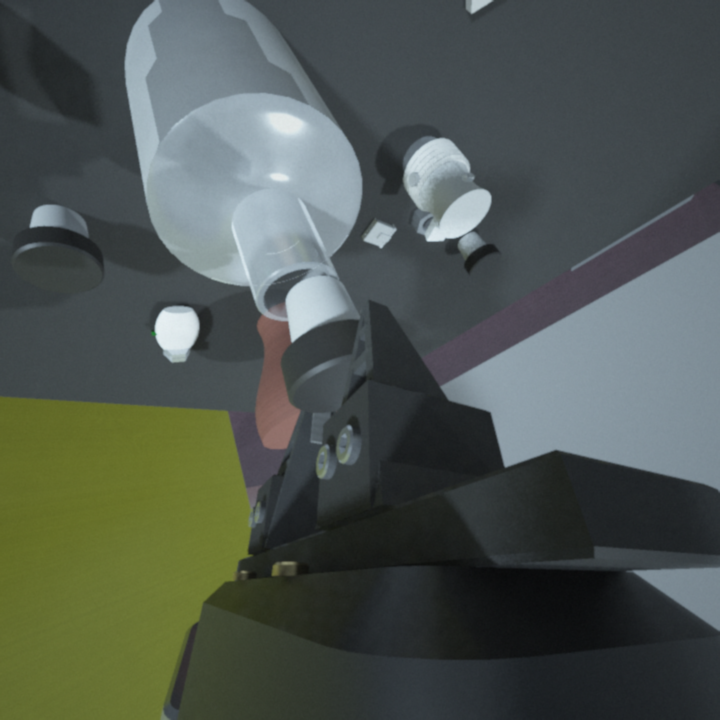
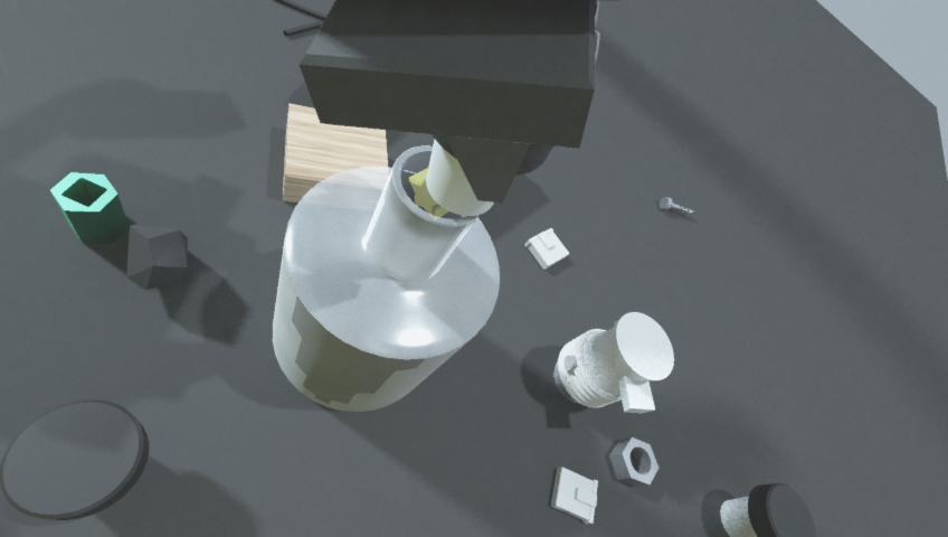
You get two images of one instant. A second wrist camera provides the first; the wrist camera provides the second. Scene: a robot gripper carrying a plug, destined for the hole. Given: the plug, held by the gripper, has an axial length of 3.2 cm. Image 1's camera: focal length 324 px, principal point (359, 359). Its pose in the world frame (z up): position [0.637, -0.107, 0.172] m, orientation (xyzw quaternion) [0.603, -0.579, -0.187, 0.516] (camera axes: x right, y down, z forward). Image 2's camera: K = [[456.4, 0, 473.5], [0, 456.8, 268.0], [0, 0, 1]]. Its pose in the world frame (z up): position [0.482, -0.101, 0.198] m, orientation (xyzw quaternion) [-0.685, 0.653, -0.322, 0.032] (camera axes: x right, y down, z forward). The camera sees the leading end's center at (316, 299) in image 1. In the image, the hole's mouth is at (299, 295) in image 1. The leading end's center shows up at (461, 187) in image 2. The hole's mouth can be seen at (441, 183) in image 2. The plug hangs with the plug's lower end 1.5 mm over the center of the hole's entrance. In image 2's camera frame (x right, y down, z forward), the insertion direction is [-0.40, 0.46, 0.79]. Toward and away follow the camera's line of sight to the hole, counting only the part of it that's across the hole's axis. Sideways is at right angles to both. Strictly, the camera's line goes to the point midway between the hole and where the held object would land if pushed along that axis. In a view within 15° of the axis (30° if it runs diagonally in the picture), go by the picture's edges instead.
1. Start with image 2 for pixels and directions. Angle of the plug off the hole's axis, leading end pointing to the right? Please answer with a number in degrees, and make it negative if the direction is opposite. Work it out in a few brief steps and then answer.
Leading end at (461, 187)
10 mm back along its center line: (472, 160)
If it were straight, that would be at (476, 163)
The difference has a component of 4.1 px to the left
At about 4.04 px/mm, that's 4.1 / 4.04 = 1.0 mm
Its tail end leans asin(1.0 / 10) = 6° that way, so its leading end points to the right
So: +6

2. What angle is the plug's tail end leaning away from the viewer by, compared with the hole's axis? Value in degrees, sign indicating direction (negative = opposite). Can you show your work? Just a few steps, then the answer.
Leading end at (461, 187)
10 mm back along its center line: (472, 160)
If it were straight, that would be at (476, 163)
The difference has a component of 0.3 px away from the viewer
At about 2.72 px/mm, that's 0.3 / 2.72 = 0.1 mm
Its tail end leans asin(0.1 / 10) = 1° that way, so its leading end points toward the viewer
So: +1
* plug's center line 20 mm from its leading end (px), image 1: (333, 350)
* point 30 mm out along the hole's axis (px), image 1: (332, 379)
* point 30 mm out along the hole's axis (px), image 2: (489, 98)
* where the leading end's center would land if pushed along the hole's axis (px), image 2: (459, 190)
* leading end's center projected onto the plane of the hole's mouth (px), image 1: (314, 295)
